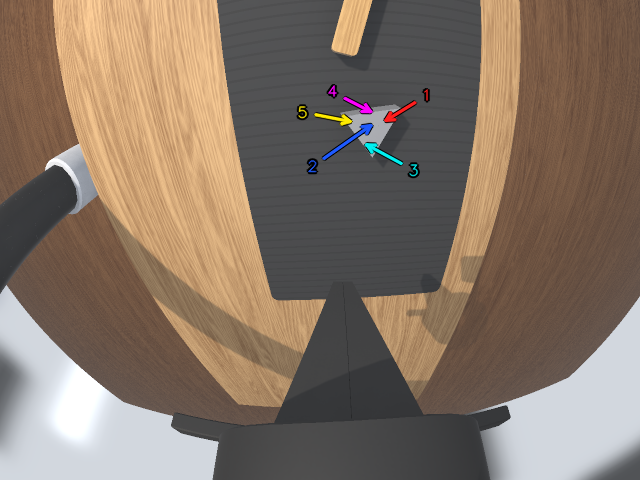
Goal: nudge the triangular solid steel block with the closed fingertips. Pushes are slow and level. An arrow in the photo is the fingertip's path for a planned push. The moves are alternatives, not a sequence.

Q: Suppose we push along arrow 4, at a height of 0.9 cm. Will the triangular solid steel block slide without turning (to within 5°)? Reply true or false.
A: false

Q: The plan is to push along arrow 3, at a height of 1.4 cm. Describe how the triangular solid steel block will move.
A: It slides, and turns clockwise by about 30° (seen from above).
